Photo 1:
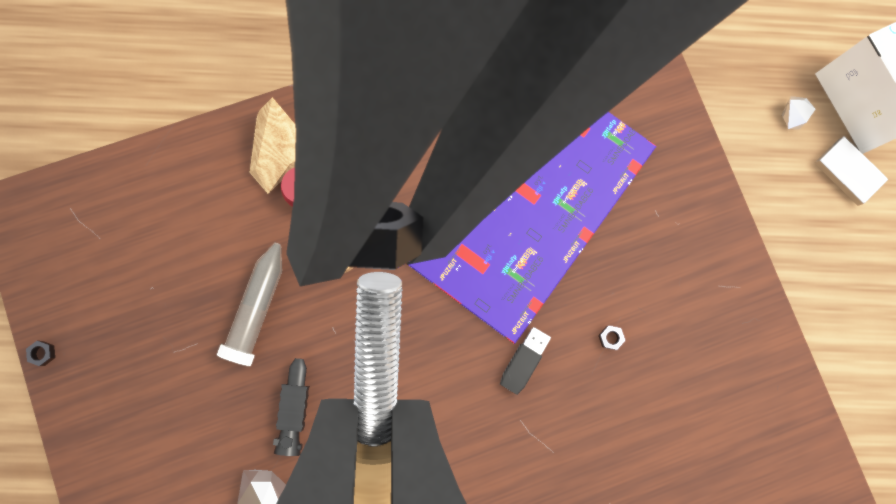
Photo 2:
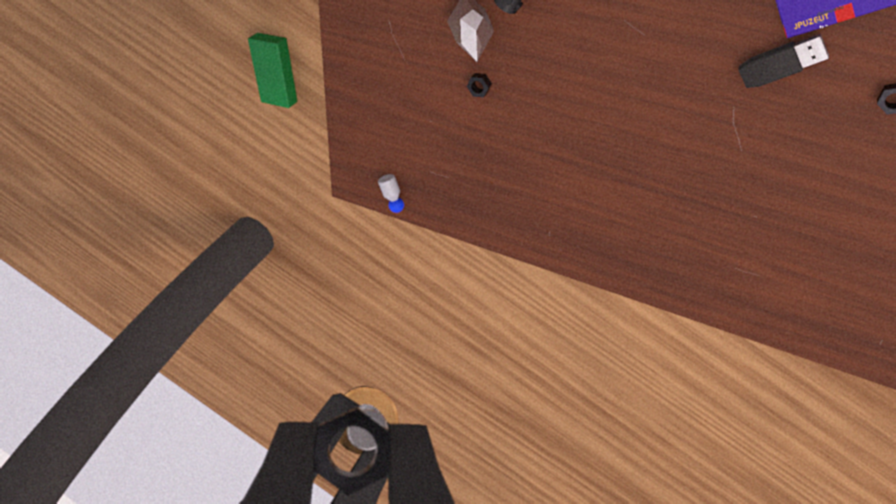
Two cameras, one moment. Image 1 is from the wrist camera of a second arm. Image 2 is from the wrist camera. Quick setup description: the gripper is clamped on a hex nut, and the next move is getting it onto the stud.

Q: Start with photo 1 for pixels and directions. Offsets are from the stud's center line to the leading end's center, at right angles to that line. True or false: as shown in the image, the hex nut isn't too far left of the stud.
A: False
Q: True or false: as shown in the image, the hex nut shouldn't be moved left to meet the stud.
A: True
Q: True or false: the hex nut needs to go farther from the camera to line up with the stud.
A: True
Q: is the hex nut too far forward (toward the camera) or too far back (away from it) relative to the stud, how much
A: too far forward, 3.9 mm
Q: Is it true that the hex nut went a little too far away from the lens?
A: No
